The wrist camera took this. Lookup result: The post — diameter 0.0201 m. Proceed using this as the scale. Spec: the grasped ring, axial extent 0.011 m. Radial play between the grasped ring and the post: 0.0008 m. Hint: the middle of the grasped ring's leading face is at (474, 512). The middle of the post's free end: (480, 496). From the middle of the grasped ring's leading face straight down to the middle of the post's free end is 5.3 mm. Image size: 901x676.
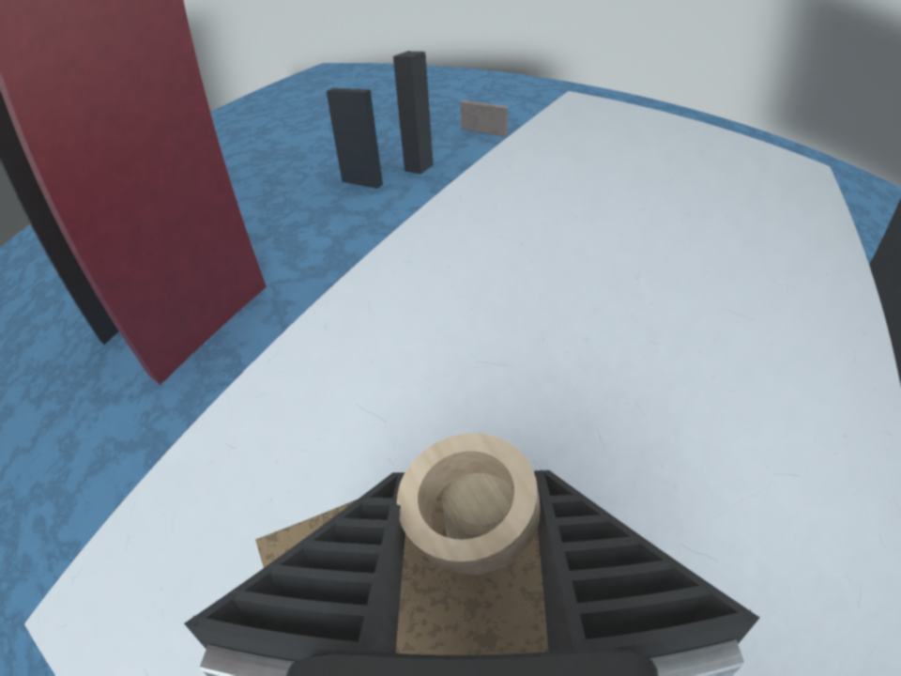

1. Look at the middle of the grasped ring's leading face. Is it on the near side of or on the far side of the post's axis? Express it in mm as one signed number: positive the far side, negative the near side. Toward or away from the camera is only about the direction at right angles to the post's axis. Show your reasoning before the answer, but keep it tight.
Bottom at (474, 512), post at (480, 496)
Gap along the axis ≈ 5.3 mm
Pushed straight on, it lands at (474, 520)
Its miss has a component of 24.3 px to the near side
Scale that way ≈ 3.56 px/mm
Offset = 24.3 / 3.56 = 6.8 mm
Answer: -6.8
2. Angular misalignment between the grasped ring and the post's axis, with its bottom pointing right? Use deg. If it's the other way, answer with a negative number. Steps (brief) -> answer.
Bottom at (474, 512)
10 mm back along its center line: (466, 496)
If it were straight, that would be at (474, 495)
The difference has a component of 8.4 px left
At about 4.52 px/mm, that's 8.4 / 4.52 = 1.9 mm
Its top leans asin(1.9 / 10) = 11° that way, so its bottom points right
Answer: +11
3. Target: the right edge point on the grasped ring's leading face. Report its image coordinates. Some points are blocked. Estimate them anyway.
(540, 507)
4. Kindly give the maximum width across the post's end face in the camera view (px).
62 px
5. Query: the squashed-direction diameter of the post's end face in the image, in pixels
55 px
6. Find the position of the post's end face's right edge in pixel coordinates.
(512, 496)
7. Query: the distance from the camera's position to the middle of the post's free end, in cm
12.3 cm
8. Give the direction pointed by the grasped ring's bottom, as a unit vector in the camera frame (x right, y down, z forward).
[0.23, 0.68, 0.70]
